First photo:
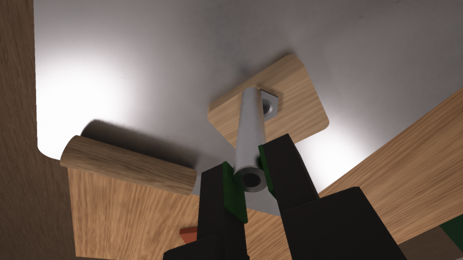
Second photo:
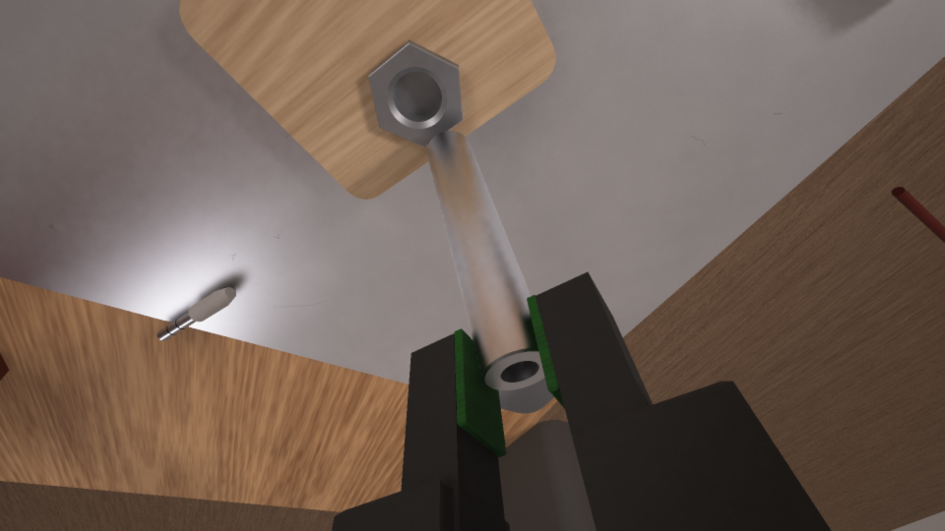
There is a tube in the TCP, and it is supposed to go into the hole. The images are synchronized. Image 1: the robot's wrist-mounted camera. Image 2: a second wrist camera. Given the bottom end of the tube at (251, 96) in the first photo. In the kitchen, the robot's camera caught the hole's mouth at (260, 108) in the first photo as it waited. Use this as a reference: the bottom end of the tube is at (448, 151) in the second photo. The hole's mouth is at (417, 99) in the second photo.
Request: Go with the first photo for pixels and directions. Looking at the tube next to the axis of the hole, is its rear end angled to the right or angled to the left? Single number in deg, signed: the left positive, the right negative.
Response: 6

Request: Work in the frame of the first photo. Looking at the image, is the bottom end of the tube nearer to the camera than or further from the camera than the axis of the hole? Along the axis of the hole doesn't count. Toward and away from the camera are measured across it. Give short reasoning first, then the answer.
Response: The first photo: tip at (251, 96), hole at (260, 108)
The second photo: tip at (448, 151), hole at (417, 99)
Let g be the gap along the axis, d the offset away from the first photo's camera, and s the offset to the right in the first photo
s ≈ -4.5 mm
In the first photo it looks -11.6 mm out along the axis: 0.57 g + 0.82 d + 0.02 s = -11.6
In the second photo it looks 15.0 mm out along the axis: 0.3 g - 0.82 d + 0.49 s = 15.0
Solving: g = 6.5 mm, d = -18.6 mm
So: Nearer

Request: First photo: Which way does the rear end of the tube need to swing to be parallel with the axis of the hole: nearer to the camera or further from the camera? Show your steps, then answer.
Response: Tip at (251, 96)
50 mm back along its center line: (251, 129)
If it were straight, that would be at (262, 137)
The difference has a component of 9.5 px nearer to the camera
At about 1.27 px/mm, that's 9.5 / 1.27 = 7.5 mm
Its rear end leans asin(7.5 / 50) = 9° that way, so its tip points further from the camera
So: Further
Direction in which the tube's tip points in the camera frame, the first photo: [0.09, -0.53, 0.84]
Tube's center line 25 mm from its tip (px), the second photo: (461, 191)
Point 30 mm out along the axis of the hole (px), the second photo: (412, 132)
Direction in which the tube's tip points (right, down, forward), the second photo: [-0.20, -0.70, 0.68]
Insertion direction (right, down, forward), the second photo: [-0.06, -0.63, 0.77]
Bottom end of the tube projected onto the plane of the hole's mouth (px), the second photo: (448, 144)
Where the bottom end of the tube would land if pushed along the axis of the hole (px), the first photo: (250, 92)
